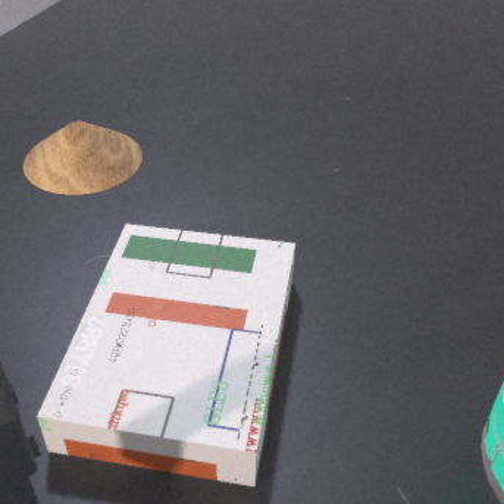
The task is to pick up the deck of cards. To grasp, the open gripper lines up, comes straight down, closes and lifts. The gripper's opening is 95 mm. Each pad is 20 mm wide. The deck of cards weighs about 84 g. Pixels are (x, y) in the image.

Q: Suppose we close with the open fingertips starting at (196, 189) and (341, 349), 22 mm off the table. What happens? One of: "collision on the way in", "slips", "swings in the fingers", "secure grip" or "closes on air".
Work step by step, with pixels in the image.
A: Way in: clear.
Between the pads: nothing. They close 4 mm short of it.
Answer: closes on air
